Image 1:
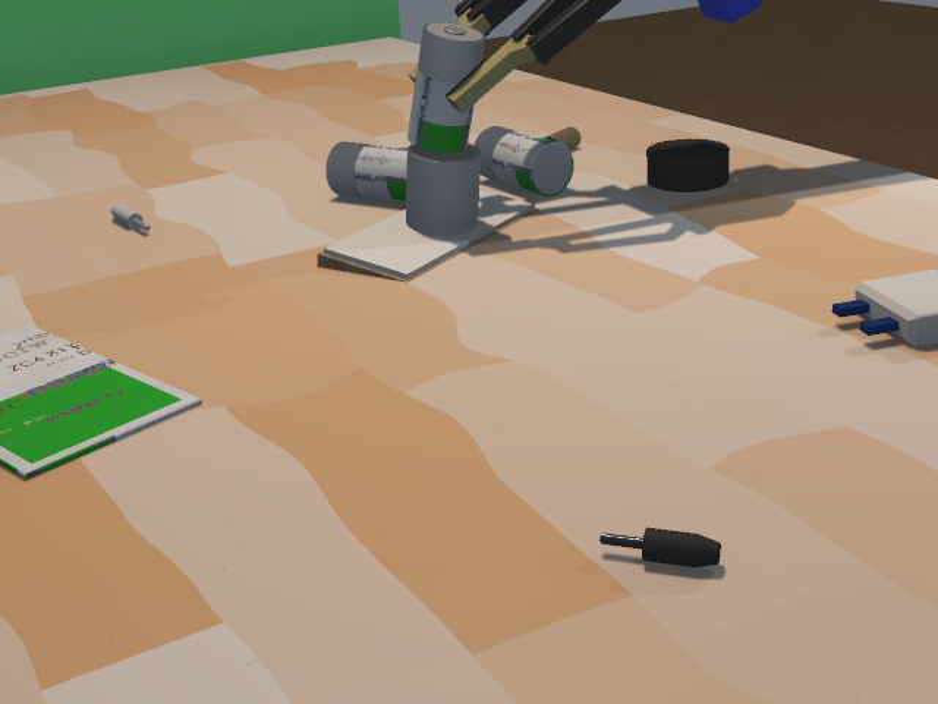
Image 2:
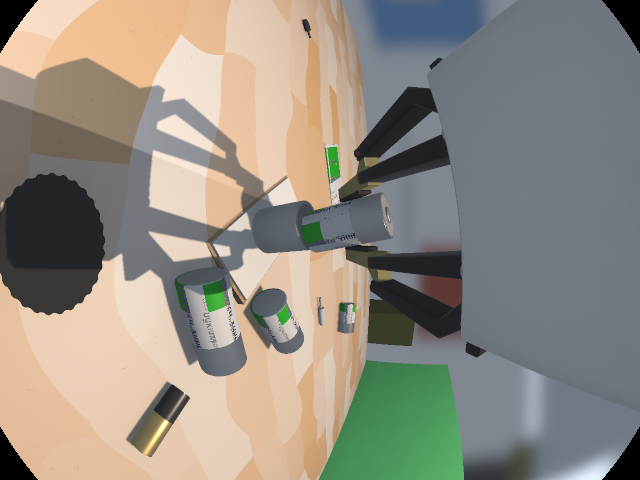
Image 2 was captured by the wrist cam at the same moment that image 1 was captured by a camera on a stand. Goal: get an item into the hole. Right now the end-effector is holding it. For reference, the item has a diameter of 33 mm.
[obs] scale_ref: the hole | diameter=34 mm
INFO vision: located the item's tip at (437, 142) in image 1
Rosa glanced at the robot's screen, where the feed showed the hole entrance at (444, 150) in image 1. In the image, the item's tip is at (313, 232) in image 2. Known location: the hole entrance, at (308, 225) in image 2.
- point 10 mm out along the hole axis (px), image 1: (444, 132)
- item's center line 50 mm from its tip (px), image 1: (451, 52)
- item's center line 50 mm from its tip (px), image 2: (373, 218)
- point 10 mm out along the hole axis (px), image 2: (319, 223)
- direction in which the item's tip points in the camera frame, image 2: [-0.86, 0.18, 0.48]
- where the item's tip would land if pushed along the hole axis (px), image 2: (310, 232)
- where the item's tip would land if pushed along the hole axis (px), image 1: (437, 147)
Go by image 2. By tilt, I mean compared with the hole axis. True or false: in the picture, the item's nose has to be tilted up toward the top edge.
True
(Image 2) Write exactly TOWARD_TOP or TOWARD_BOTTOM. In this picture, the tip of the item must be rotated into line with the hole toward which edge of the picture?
TOWARD_TOP
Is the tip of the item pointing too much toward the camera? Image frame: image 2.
No
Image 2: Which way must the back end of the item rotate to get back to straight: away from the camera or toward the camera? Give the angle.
Away from the camera, 4°
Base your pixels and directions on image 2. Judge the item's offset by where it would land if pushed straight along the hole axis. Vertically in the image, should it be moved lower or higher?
Higher
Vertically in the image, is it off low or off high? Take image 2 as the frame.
Low
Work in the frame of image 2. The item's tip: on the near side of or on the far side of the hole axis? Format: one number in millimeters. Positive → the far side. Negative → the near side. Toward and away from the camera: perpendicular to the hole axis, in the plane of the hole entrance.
1.1
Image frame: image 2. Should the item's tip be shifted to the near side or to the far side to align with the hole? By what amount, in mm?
near side, 1.1 mm
